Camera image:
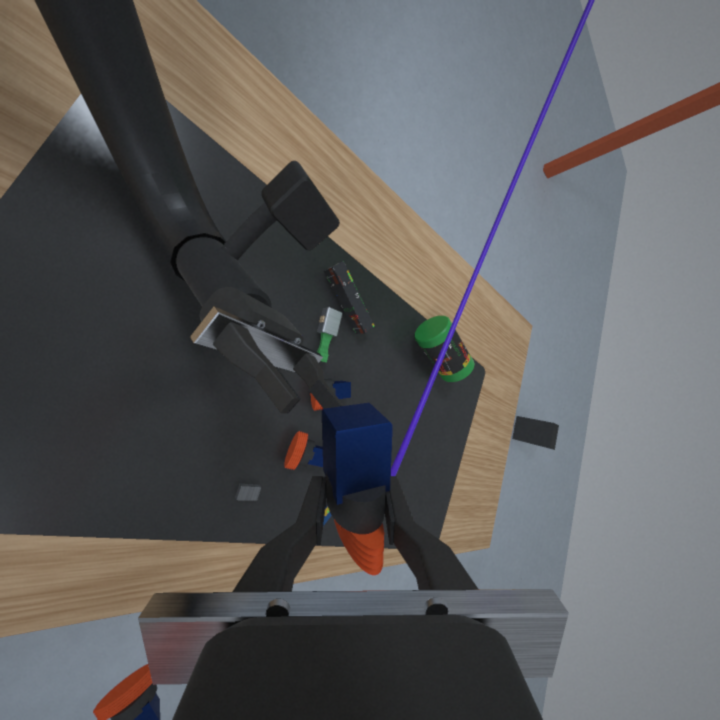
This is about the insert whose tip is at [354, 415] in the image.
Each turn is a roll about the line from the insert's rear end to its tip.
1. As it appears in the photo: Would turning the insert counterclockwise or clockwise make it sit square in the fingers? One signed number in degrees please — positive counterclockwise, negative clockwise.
-19

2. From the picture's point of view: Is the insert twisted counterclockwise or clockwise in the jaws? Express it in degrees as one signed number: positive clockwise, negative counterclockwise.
-19
